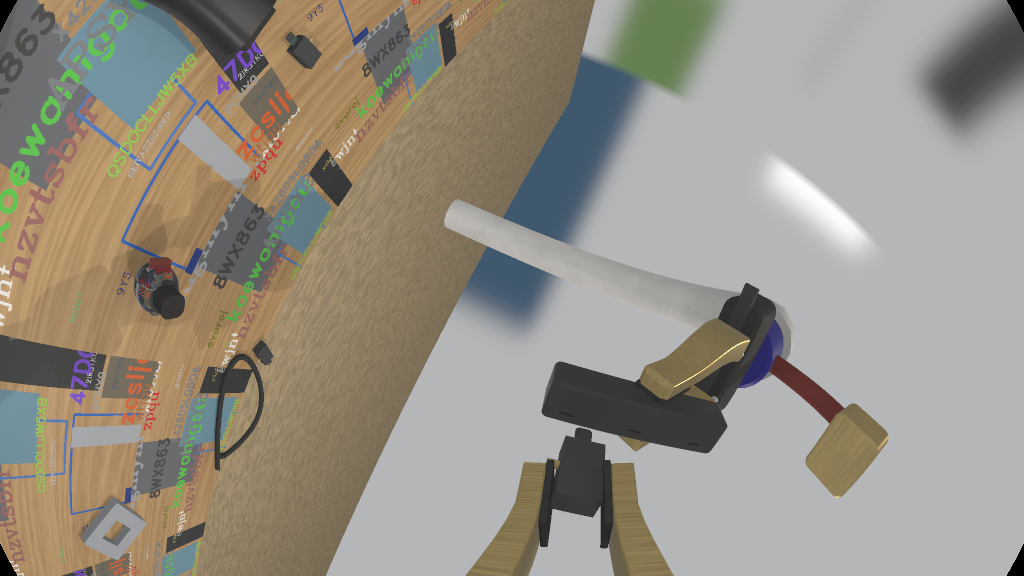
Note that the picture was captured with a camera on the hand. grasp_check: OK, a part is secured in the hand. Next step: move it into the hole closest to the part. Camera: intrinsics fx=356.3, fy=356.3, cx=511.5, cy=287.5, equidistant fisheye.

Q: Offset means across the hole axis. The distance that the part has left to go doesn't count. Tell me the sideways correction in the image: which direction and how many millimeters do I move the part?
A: Left, 7.4 mm
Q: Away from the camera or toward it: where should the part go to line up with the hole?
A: Toward it
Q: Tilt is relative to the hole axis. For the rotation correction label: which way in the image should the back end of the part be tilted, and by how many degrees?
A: Right, 2°
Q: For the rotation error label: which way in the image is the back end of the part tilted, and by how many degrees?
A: Left, 2°
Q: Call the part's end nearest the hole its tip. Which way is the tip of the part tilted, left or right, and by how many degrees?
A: Right, 2 degrees
